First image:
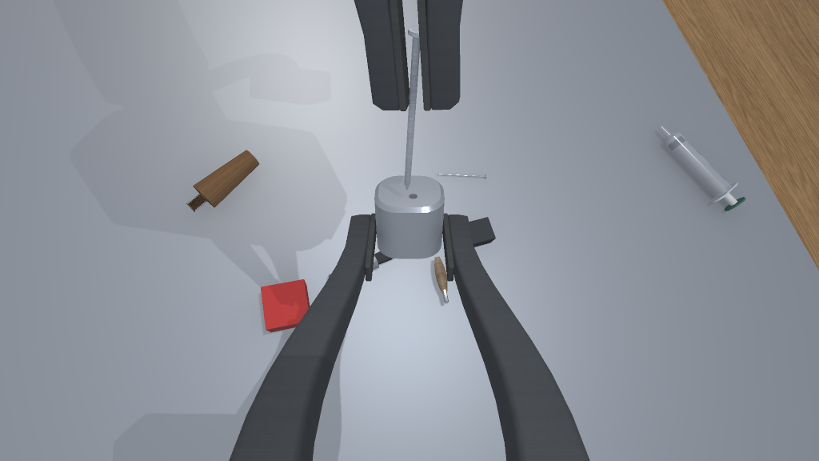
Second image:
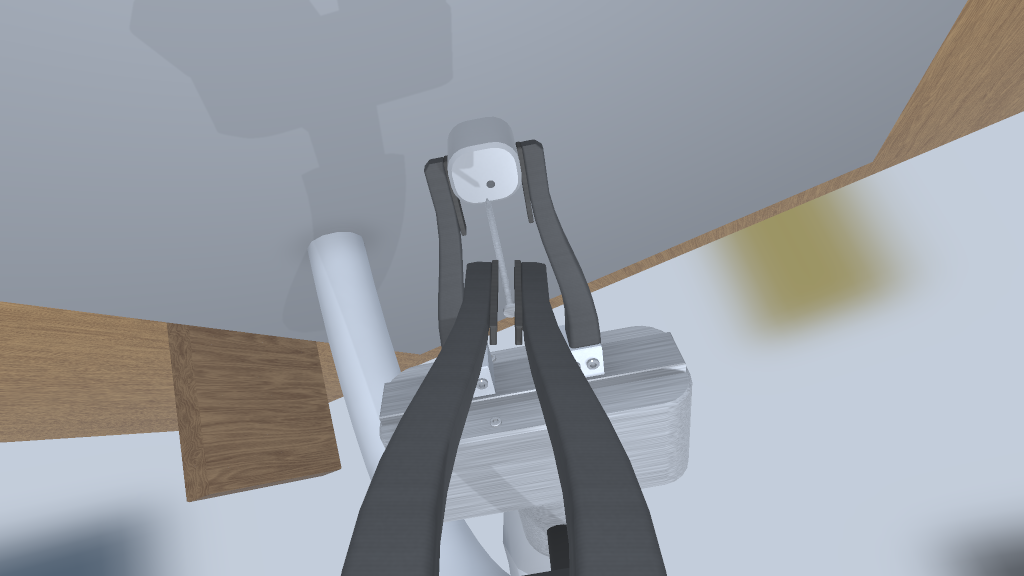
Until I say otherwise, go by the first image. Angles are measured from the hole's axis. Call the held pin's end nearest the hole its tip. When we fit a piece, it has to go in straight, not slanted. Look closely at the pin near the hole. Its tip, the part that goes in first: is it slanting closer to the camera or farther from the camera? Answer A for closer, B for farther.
B
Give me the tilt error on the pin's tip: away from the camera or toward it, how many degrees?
Away from the camera, 7°
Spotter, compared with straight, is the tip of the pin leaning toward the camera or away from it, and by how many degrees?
Away from the camera, 7°
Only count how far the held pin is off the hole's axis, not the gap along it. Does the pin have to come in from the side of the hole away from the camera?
No
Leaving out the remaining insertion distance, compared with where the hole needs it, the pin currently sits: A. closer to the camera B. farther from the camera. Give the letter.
A
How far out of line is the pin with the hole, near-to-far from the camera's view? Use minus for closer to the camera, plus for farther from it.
-2.3 mm
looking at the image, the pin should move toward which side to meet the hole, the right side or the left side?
the right side
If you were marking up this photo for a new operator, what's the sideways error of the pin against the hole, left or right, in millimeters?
Left, 2.0 mm
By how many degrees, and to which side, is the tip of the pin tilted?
3° to the left
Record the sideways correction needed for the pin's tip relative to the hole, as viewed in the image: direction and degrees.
Right, 3°
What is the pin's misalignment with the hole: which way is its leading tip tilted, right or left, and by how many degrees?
Left, 3 degrees
